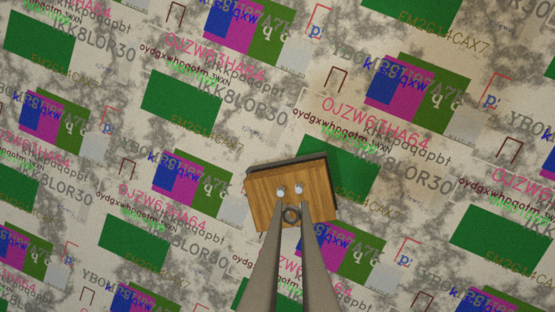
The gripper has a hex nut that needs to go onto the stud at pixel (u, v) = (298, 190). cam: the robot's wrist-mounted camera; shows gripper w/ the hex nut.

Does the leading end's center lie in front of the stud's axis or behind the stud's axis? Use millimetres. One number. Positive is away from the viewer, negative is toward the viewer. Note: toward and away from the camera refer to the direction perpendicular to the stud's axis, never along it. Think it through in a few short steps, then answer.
Leading end at (293, 212), stud at (298, 190)
Gap along the axis ≈ 58.2 mm
Pushed straight on, it lands at (298, 178)
Its miss has a component of 11.3 px toward the viewer
Scale that way ≈ 1.26 px/mm
Offset = 11.3 / 1.26 = 9.0 mm
So: -9.0
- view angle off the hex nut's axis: 29°
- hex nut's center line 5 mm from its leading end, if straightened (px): (292, 216)
